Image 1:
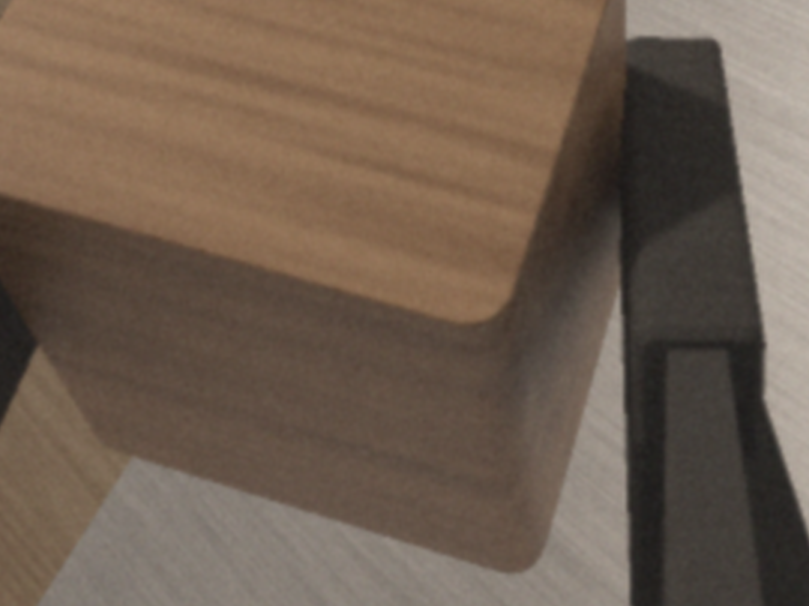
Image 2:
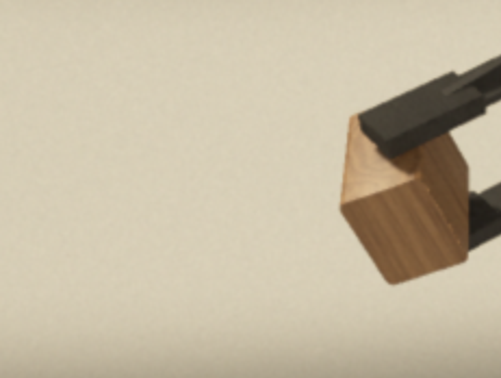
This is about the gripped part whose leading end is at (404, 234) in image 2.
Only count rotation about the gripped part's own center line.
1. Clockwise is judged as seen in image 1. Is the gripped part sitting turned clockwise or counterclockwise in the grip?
clockwise

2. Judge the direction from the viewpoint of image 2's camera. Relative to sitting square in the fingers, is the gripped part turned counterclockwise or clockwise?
counterclockwise

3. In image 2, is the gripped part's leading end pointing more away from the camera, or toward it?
toward

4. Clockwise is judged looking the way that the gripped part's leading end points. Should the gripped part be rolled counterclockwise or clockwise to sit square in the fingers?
counterclockwise

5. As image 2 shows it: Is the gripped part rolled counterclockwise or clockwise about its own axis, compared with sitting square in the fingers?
counterclockwise
